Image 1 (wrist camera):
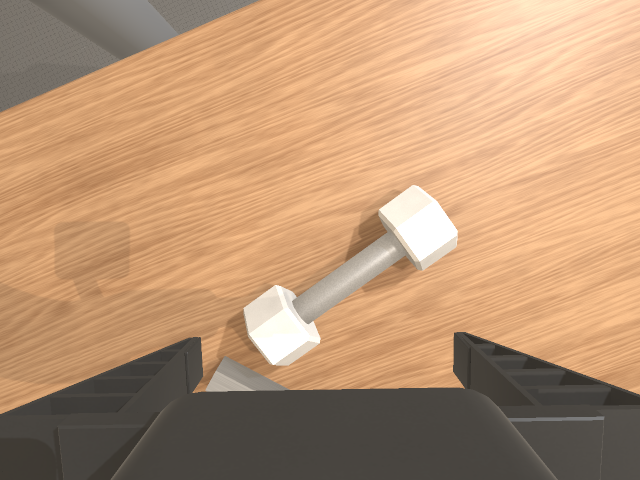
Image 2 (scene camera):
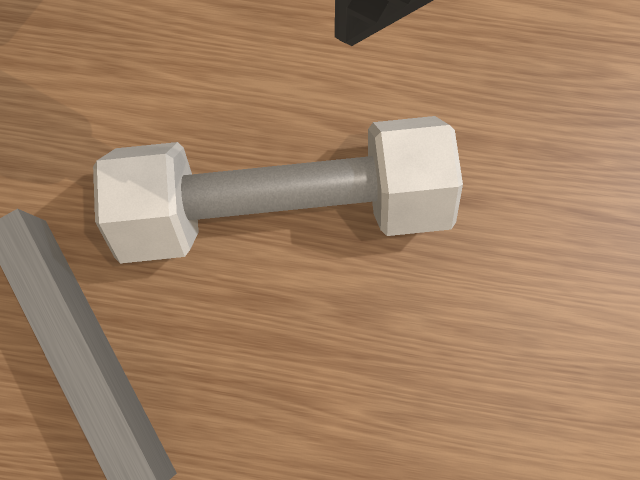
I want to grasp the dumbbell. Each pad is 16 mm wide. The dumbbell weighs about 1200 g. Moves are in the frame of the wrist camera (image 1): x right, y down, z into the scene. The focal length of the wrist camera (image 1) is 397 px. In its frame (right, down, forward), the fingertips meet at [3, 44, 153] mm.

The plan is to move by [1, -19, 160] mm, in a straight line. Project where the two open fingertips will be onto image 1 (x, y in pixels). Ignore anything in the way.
[264, 273] and [387, 270]

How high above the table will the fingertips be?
45 mm

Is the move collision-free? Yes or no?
Yes

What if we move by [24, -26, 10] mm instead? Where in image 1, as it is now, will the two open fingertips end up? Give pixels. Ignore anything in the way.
[268, 287] and [504, 282]
